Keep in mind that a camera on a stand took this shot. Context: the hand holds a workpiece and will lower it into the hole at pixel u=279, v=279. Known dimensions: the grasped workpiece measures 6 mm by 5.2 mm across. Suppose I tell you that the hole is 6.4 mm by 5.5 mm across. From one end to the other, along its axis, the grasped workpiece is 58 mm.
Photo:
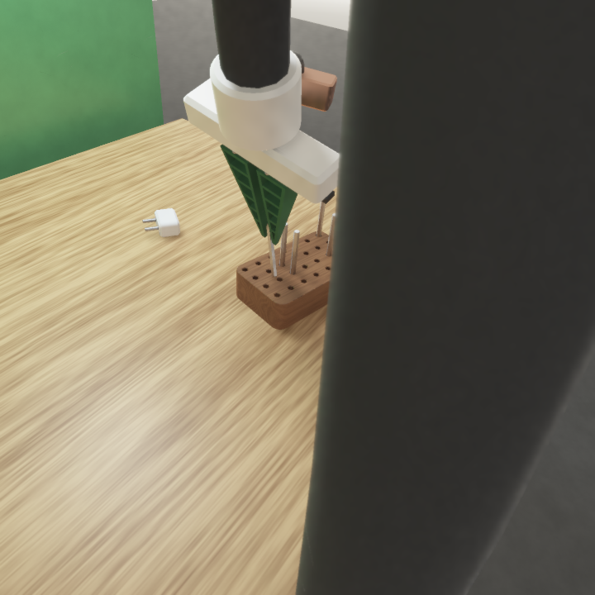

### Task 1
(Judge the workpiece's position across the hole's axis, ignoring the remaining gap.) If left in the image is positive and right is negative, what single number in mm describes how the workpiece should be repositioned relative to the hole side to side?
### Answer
-5.7 mm

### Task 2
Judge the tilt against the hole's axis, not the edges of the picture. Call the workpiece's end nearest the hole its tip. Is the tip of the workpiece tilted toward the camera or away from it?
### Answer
toward

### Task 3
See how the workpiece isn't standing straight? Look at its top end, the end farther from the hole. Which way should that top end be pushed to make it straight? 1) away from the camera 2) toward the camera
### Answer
2

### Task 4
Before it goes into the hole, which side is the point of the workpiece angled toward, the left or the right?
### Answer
It's angled toward the right.

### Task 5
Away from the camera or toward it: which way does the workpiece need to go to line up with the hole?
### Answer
toward
